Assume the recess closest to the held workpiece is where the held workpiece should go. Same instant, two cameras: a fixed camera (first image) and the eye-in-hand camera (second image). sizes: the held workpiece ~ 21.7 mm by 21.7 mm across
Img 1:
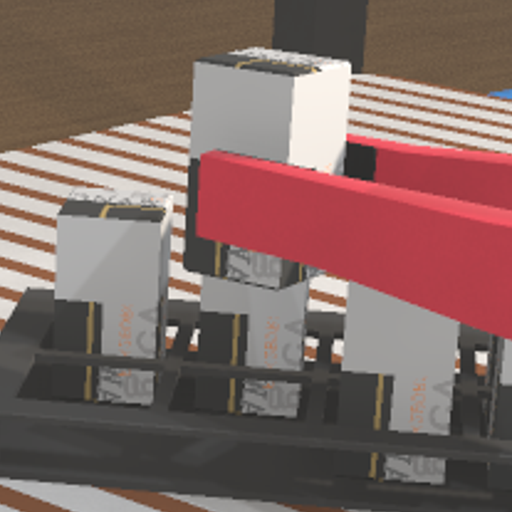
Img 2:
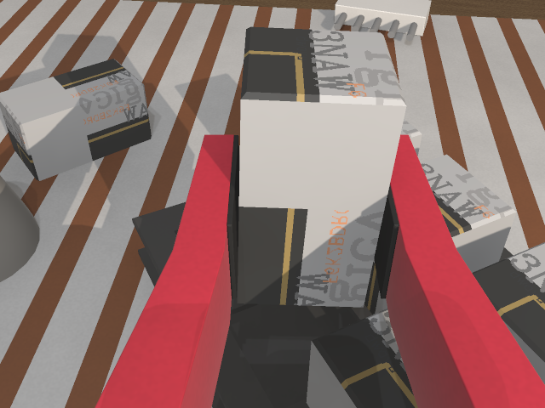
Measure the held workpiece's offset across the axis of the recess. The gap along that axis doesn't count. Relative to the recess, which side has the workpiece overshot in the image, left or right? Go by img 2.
Left
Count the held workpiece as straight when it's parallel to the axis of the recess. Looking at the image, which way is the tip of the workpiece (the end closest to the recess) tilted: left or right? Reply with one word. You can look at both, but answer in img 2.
left
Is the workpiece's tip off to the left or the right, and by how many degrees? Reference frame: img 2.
The left, 2°
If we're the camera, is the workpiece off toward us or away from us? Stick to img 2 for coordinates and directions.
toward us
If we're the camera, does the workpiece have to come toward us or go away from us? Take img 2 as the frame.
away from us
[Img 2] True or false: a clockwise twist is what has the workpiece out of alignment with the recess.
True
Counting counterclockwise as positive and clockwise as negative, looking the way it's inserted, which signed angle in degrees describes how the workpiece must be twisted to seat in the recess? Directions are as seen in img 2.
27°
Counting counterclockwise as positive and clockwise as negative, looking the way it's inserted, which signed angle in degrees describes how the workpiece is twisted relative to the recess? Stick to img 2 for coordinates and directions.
-27°
